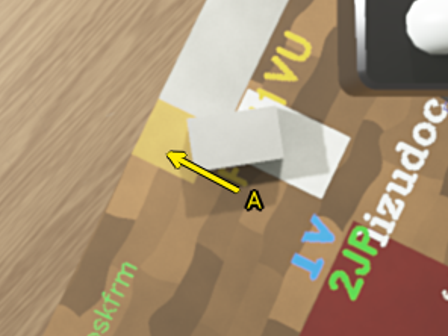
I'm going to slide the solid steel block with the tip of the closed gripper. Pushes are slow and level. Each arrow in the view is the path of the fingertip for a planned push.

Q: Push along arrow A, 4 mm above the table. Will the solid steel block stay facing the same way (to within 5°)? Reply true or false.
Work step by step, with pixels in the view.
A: The push goes from (236, 190) to (170, 154).
In the view, it goes mostly left.
The center of mass is at (235, 138).
The push's line passes below the center of mass.
Pushing left, below the center of mass, turns it clockwise.
Answer: false
